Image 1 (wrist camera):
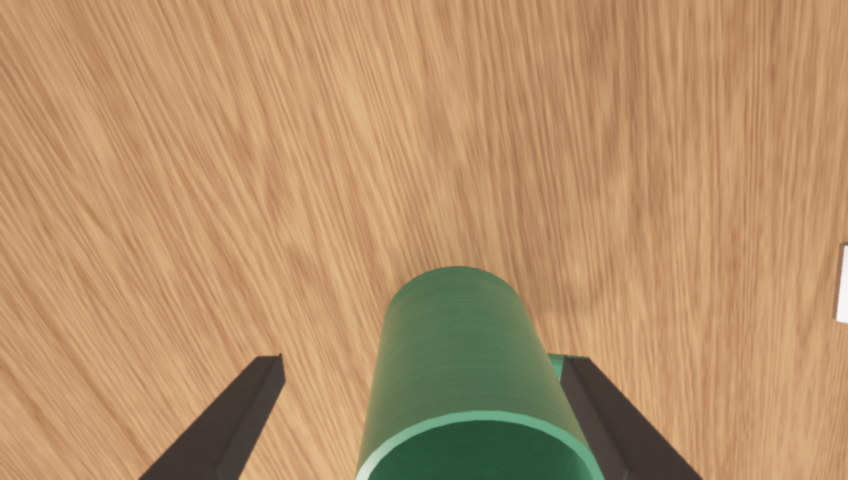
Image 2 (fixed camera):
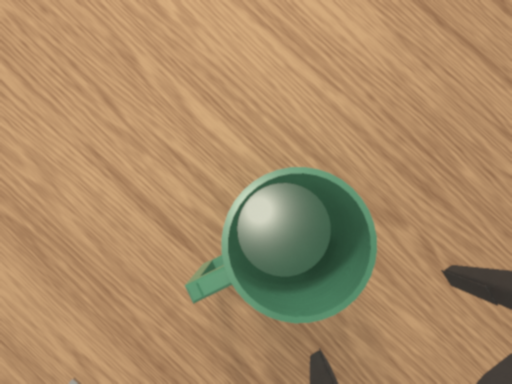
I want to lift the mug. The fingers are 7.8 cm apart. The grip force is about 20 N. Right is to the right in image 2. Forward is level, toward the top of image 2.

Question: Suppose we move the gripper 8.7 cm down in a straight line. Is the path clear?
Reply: Yes.
